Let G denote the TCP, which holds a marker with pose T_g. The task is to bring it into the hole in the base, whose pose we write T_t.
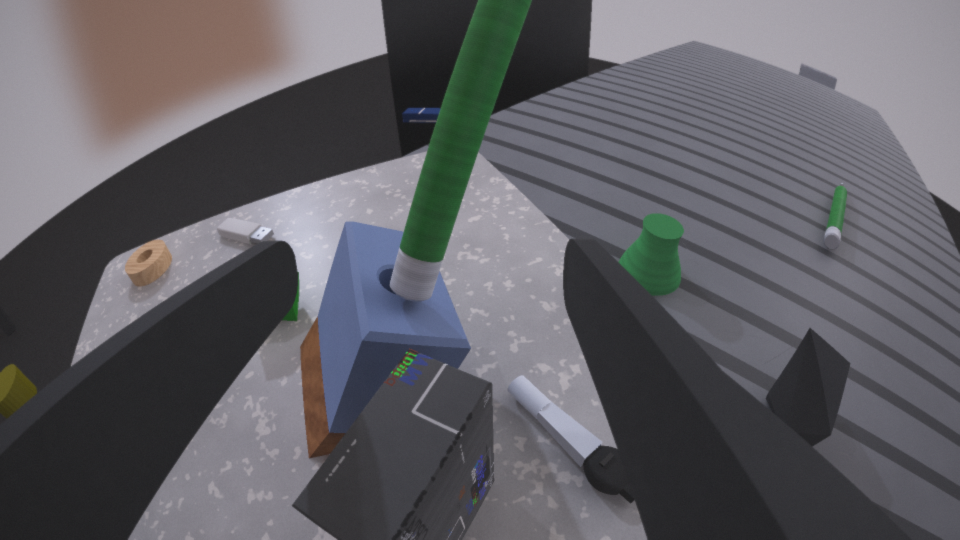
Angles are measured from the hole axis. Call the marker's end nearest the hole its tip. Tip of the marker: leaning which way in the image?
Right

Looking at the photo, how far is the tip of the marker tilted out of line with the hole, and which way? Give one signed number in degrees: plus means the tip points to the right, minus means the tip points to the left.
8°

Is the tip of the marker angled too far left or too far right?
Too far right

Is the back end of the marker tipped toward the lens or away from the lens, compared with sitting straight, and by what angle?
Away from the lens, 9°

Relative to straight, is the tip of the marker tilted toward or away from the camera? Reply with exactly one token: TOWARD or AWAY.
TOWARD

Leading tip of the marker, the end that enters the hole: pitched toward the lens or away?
Toward the lens

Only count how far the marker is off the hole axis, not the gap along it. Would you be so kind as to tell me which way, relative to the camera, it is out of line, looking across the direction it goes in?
Toward the camera

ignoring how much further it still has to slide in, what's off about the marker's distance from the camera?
it's too close

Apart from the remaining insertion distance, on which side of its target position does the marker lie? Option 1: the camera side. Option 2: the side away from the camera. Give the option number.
1

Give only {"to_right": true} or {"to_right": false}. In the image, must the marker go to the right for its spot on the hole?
{"to_right": false}
